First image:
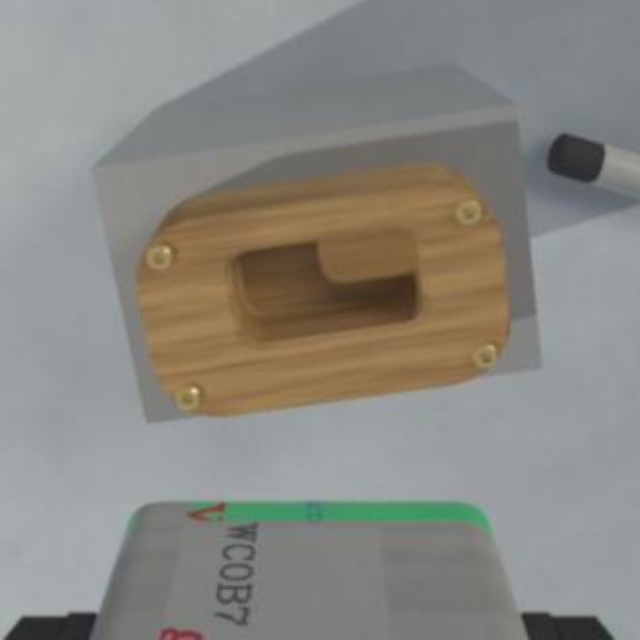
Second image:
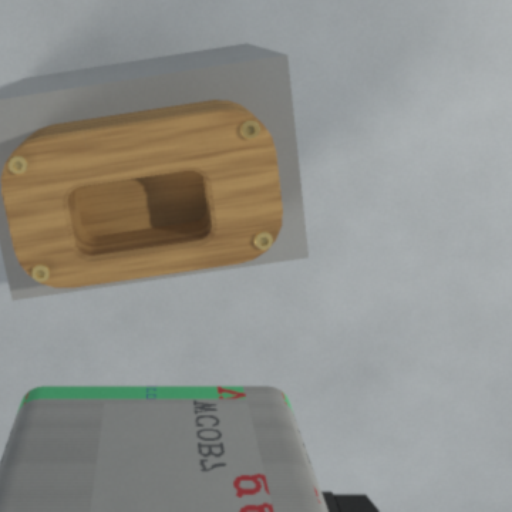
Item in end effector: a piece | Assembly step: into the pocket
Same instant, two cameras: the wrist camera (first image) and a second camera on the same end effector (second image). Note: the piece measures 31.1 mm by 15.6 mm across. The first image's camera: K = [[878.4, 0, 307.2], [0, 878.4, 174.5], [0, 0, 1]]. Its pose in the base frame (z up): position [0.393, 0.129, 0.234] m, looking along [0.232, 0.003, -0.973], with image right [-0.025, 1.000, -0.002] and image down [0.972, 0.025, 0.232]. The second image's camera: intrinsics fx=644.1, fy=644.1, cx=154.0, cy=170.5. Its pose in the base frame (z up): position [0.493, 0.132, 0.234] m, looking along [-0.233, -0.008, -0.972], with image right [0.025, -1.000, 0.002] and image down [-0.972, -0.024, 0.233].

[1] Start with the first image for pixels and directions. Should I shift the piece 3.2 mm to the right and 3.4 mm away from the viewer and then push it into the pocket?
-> Not yet. Twist the piece 9° anticlockwise, as seen from its rear end. Then make that move, and slide it straight in.
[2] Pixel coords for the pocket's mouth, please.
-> (328, 289)
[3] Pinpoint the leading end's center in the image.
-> (308, 575)
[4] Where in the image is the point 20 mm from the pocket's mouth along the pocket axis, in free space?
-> (330, 336)
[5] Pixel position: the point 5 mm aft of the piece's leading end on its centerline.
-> (308, 617)
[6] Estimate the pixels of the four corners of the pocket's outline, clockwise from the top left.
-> (226, 255), (415, 228), (427, 322), (243, 348)
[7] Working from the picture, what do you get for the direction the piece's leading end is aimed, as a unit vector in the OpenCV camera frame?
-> [0.00, -0.23, 0.97]
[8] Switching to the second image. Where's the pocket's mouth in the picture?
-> (140, 215)
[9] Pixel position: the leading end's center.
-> (155, 441)
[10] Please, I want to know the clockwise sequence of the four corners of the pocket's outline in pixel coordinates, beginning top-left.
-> (64, 189), (204, 168), (214, 239), (77, 259)
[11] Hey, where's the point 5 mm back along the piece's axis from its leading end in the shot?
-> (155, 470)
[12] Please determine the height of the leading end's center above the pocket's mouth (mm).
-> 78.4
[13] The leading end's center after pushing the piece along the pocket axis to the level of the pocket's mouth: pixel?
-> (154, 228)
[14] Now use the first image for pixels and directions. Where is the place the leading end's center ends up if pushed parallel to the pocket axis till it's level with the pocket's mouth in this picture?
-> (309, 271)
